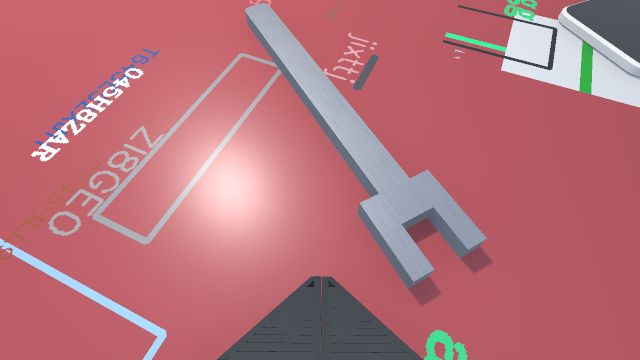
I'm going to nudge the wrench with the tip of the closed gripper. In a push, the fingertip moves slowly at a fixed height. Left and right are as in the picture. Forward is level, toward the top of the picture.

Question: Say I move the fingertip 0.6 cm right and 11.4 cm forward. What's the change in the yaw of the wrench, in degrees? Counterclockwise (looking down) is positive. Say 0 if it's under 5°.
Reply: 0

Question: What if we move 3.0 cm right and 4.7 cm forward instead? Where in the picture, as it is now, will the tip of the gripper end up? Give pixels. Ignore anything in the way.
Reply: (383, 185)
